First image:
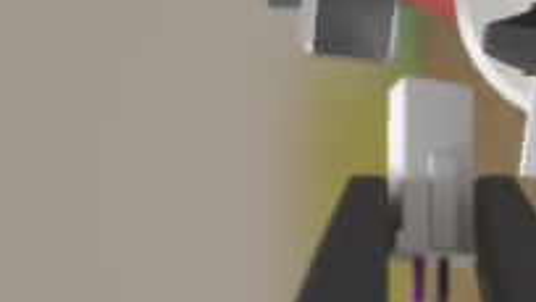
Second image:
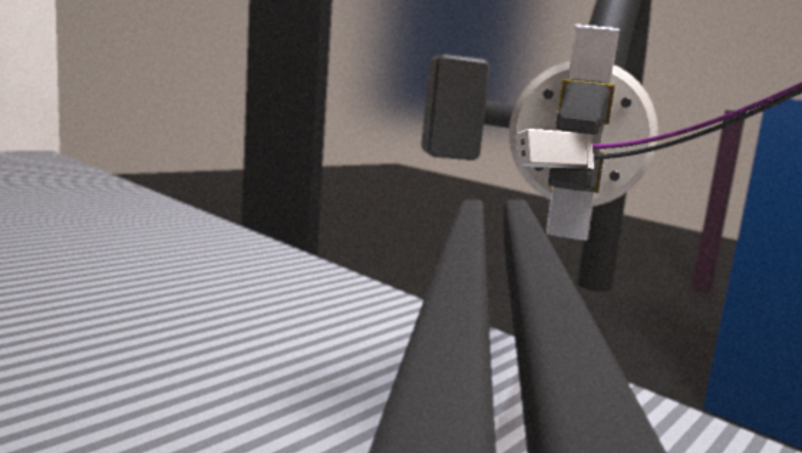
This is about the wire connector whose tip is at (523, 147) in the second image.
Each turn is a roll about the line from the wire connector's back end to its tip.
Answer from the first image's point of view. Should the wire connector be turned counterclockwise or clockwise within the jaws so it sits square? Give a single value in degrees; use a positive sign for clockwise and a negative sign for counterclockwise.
-18

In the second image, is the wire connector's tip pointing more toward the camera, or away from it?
Toward

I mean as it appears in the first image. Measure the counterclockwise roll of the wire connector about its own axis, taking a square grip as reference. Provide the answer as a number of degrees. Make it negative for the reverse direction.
-18

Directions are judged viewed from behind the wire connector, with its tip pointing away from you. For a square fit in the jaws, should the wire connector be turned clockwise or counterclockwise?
Counterclockwise

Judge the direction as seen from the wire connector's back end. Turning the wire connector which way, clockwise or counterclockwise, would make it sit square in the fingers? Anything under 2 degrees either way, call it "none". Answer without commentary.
Counterclockwise
